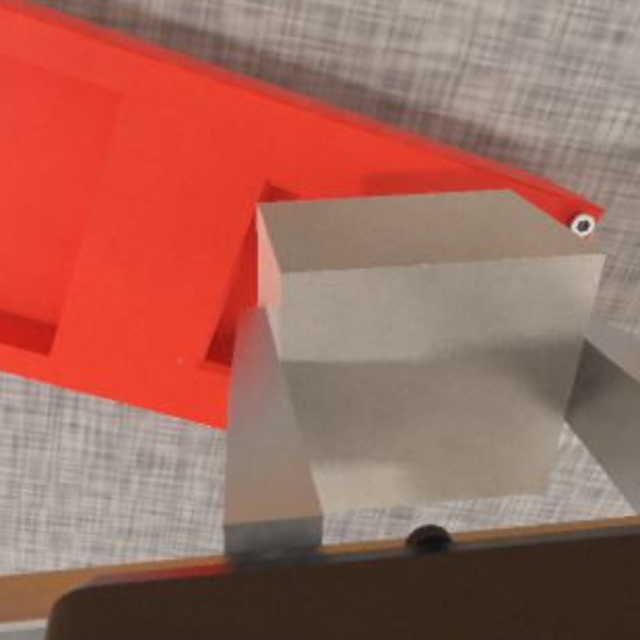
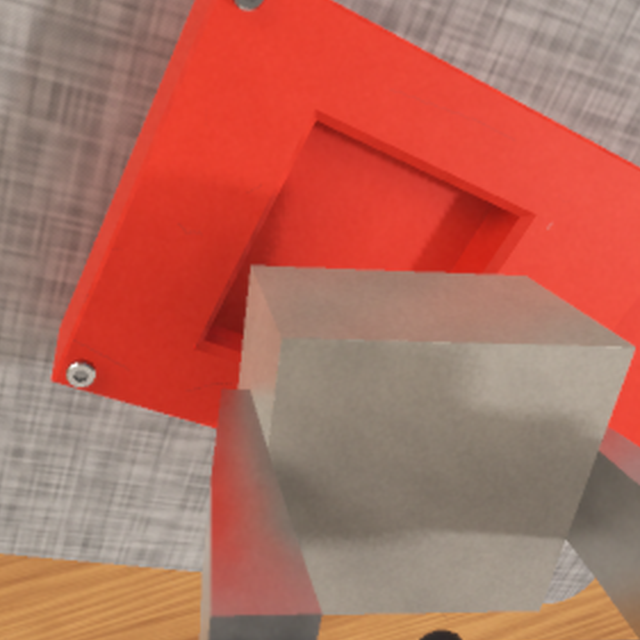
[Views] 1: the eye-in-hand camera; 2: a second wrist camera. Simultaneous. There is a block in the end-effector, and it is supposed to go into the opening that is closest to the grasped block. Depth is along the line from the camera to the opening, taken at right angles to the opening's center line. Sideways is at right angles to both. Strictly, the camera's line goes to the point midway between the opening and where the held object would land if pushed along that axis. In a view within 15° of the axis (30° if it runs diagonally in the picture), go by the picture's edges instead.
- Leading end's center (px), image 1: [375, 305]
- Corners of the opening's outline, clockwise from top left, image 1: [271, 187], [468, 250], [383, 413], [203, 364]
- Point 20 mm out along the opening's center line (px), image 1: [347, 353]
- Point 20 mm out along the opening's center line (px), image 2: [400, 325]
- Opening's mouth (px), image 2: [363, 282]
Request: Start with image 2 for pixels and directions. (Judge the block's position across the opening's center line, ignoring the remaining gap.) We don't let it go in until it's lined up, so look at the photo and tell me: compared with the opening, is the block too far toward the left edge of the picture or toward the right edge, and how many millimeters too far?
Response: Toward the left edge, 13.5 mm
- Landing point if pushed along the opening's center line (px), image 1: [352, 261]
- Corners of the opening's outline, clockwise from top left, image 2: [318, 122], [525, 219], [398, 408], [204, 344]
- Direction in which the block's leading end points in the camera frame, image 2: [-0.08, -0.36, 0.93]
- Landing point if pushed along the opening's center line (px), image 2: [332, 337]
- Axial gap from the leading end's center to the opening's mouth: 2.27 cm
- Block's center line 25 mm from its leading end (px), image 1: [419, 380]
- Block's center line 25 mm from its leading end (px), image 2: [416, 475]
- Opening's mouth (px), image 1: [331, 309]
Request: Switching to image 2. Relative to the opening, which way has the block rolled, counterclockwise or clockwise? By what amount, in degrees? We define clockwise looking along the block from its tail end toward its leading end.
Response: Counterclockwise, 20 deg
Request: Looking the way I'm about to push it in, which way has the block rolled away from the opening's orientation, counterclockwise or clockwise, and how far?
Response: Counterclockwise, 20°.
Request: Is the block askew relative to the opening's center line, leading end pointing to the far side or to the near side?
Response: Far side
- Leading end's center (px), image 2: [367, 393]
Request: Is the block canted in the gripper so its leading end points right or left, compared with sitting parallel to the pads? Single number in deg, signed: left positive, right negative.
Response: 0
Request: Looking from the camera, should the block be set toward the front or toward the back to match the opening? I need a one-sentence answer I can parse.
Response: It should be set toward the front.
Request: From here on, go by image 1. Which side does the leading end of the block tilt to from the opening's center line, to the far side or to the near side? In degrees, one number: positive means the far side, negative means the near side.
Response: -4
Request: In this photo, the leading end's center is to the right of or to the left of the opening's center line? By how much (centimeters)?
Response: Right, 1.05 cm
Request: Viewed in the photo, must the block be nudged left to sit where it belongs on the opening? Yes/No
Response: Yes
